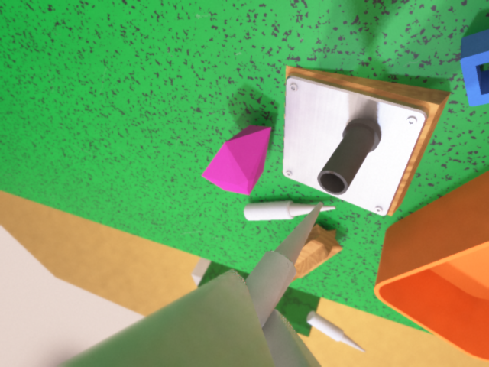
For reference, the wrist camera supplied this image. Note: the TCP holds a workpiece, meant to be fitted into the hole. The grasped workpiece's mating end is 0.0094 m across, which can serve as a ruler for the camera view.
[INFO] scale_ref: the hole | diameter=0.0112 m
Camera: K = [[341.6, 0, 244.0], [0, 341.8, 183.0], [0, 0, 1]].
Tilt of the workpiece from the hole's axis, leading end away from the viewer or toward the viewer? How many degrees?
Away, 1°

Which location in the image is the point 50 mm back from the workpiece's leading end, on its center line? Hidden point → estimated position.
(256, 299)

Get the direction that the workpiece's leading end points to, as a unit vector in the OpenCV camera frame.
[0.56, -0.61, 0.56]

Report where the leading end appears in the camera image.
(321, 203)

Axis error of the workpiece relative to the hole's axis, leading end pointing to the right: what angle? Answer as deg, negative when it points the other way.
2

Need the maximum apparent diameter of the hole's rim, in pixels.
26 px

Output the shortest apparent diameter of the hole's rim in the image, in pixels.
17 px

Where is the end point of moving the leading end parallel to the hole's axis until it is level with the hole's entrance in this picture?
(332, 185)

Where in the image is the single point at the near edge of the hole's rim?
(336, 175)

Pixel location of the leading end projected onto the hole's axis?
(320, 201)

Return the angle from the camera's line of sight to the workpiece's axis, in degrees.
51°

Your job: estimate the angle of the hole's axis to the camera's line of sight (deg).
49°
